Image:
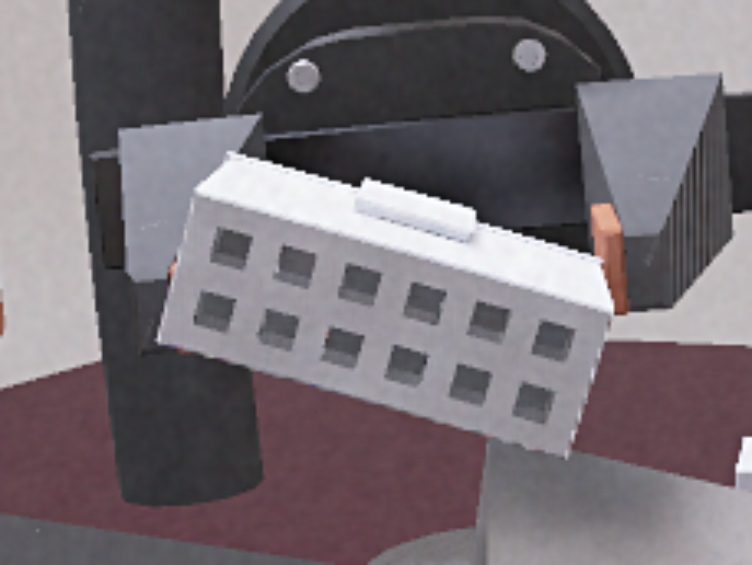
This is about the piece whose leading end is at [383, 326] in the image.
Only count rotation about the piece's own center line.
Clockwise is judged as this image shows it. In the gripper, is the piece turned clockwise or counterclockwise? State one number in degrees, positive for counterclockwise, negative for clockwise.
-21.6
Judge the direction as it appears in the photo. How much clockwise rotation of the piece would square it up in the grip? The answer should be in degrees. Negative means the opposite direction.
-21.6
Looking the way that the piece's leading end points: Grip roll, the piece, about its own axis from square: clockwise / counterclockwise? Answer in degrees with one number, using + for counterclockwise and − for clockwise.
21.6
